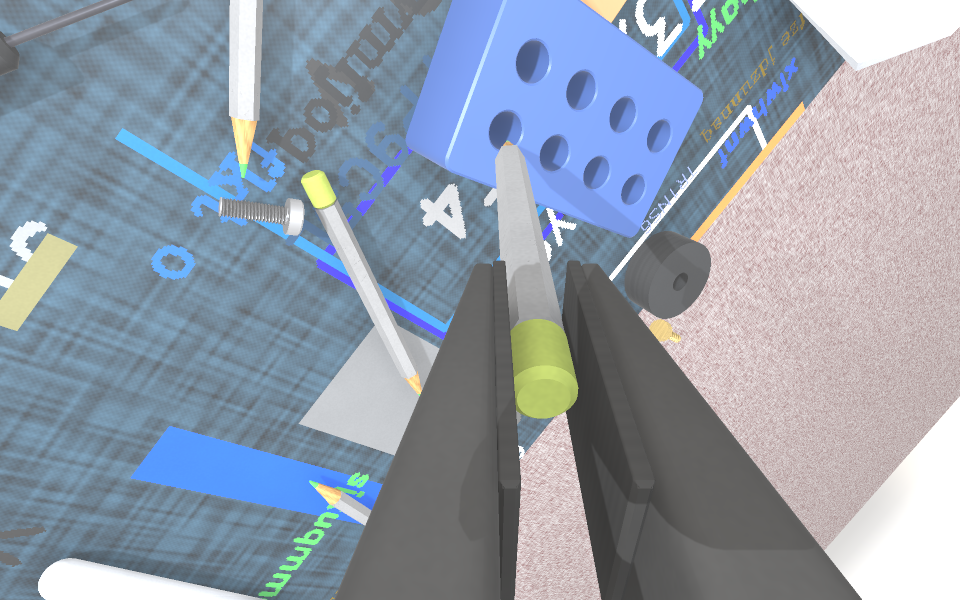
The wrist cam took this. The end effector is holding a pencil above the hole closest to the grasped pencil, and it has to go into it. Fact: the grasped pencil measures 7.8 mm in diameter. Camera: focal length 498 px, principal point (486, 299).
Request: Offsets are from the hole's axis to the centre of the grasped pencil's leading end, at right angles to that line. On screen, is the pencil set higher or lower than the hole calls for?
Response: lower

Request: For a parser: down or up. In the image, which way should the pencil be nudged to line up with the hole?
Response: up

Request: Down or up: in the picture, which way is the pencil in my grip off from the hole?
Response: down

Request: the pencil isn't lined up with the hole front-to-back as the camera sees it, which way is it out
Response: forward, toward the camera

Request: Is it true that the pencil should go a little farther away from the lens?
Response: Yes

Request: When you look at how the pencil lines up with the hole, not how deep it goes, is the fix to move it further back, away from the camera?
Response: Yes

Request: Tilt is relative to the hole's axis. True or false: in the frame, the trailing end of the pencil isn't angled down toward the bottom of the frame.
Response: False

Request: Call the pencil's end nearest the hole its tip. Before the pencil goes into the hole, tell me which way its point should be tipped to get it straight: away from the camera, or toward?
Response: Toward
